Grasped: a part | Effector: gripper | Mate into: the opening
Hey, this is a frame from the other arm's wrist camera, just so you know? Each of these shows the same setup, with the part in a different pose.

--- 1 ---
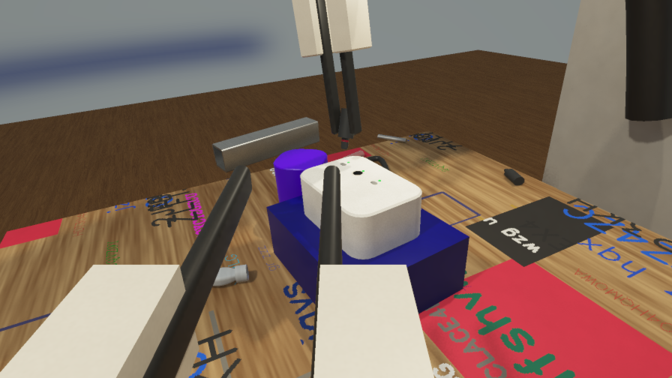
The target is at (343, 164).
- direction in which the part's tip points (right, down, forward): [-0.12, 0.98, 0.16]
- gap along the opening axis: 11.7 mm

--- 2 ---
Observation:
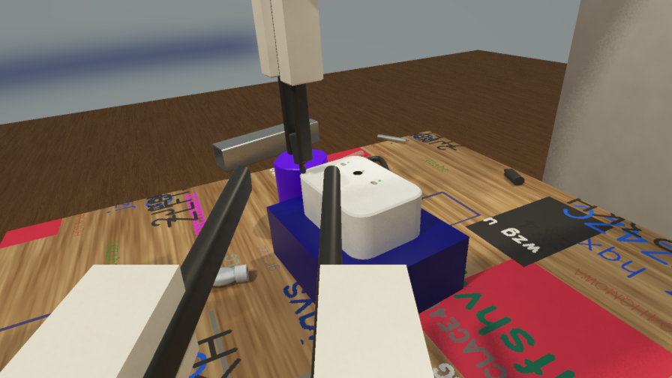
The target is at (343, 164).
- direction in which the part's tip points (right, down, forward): [0.14, 0.93, 0.34]
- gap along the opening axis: 0.5 mm

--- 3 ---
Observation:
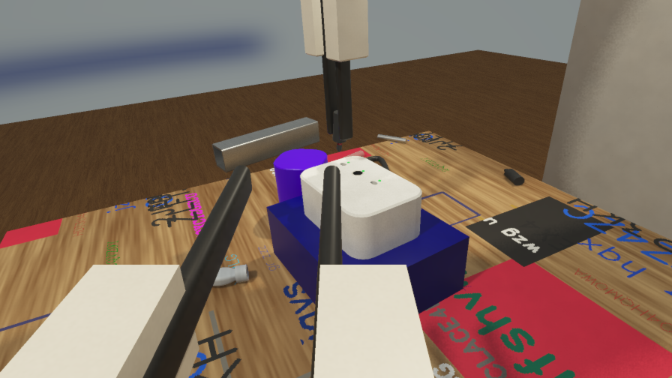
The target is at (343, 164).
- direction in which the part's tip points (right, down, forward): [-0.03, 0.89, 0.46]
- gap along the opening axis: 9.8 mm

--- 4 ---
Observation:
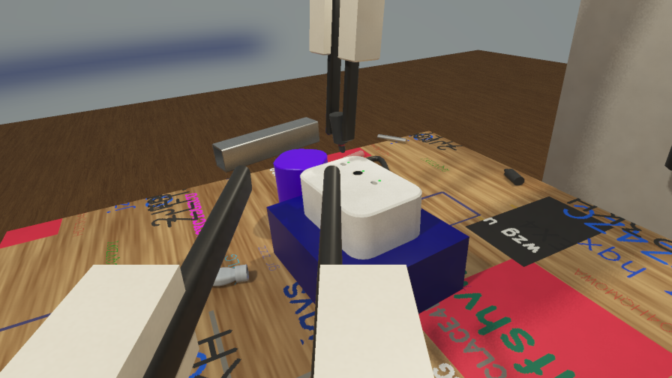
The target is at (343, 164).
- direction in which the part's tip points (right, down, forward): [0.15, 0.87, 0.48]
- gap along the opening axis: 9.8 mm

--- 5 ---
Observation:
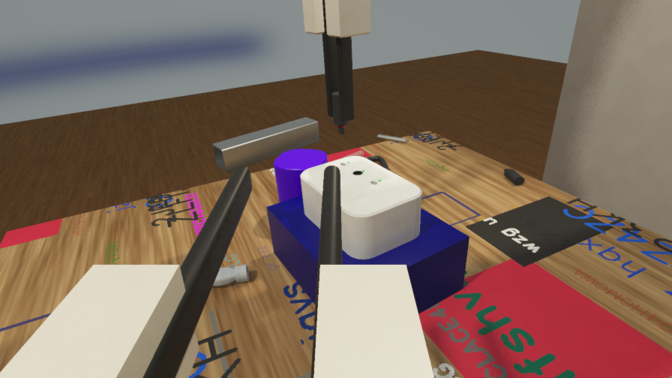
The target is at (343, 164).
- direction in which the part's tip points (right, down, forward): [0.06, 0.88, 0.47]
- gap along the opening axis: 23.6 mm
